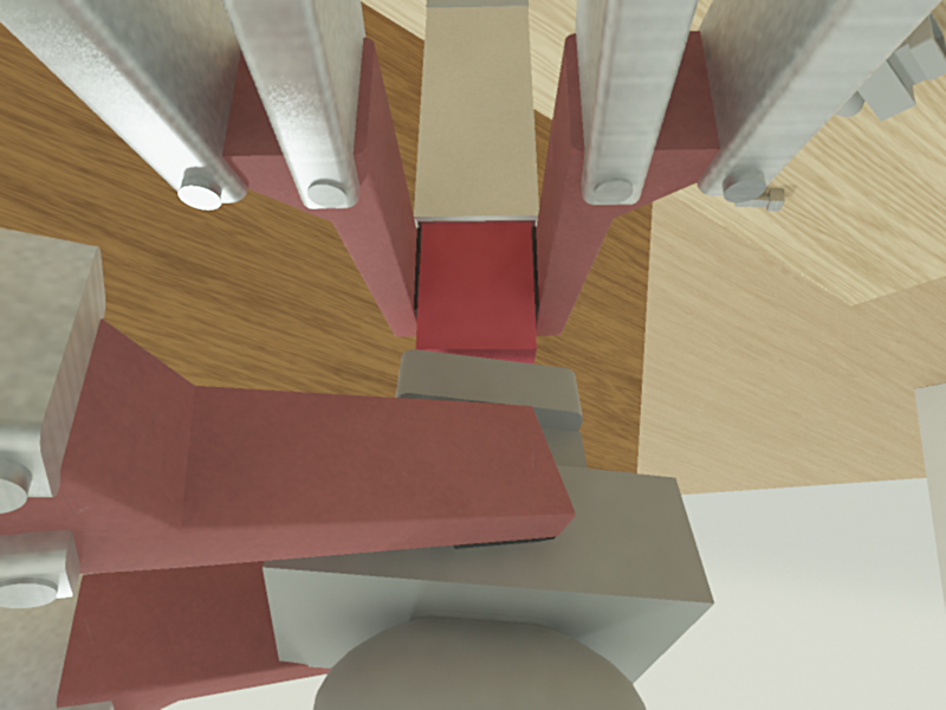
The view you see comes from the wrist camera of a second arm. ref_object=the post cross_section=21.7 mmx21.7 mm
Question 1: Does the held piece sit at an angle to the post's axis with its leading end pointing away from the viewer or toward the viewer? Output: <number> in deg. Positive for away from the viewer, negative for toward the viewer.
23

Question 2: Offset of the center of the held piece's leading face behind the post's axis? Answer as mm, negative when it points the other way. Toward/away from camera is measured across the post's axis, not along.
-0.1

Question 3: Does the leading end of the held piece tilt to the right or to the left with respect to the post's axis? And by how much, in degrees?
0°

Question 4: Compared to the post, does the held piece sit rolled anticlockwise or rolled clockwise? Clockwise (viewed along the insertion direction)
clockwise

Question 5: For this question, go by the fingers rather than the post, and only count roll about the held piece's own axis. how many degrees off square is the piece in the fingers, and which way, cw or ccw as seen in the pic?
10° ccw
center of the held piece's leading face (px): (476, 416)
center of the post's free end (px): (477, 372)
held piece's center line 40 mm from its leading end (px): (477, 636)
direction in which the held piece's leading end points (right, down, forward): [0.00, -0.67, 0.74]
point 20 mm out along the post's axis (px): (476, 474)
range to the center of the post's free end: 11.1 cm
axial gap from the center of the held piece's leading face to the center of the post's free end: 9.0 mm
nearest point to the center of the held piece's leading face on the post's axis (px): (476, 416)
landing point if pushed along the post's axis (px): (477, 372)
